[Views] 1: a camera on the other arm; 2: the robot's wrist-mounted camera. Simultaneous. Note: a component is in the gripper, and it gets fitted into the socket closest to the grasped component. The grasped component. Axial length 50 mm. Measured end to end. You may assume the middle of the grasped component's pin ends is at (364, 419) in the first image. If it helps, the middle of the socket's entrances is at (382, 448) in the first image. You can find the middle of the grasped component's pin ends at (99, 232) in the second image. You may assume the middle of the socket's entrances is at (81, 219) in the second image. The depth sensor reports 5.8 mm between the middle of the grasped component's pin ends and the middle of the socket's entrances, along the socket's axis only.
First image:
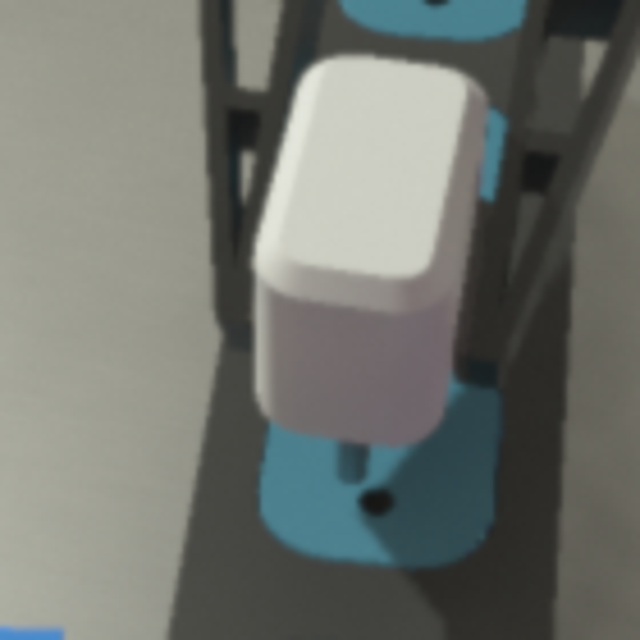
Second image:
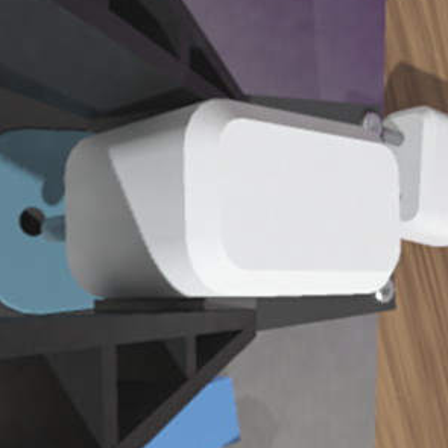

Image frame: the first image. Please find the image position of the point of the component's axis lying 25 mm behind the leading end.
(369, 300)

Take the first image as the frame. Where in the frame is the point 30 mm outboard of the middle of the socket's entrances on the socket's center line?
(391, 297)

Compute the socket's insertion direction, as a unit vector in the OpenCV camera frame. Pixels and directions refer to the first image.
[-0.03, 0.64, 0.77]

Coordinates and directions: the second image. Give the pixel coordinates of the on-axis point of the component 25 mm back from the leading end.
(192, 219)

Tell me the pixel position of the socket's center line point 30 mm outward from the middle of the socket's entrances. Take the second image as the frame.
(179, 202)

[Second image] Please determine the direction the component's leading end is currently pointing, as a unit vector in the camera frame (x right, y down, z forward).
[-0.67, 0.02, 0.74]

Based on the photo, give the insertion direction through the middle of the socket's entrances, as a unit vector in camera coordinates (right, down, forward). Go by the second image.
[-0.62, 0.02, 0.78]

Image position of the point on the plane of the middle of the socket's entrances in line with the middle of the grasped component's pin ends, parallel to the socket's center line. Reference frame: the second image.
(83, 234)

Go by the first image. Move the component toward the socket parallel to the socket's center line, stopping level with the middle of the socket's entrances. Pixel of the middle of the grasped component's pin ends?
(363, 446)

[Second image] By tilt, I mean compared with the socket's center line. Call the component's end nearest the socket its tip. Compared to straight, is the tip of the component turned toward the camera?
Yes

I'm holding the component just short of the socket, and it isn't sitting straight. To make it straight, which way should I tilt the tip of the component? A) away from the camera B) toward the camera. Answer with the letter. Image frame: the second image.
A

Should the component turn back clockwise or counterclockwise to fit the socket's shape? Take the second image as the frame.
counterclockwise

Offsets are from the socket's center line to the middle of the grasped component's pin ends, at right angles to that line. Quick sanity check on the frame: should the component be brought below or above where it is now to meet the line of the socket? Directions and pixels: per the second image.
Above

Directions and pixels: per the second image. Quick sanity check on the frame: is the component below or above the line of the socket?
Below
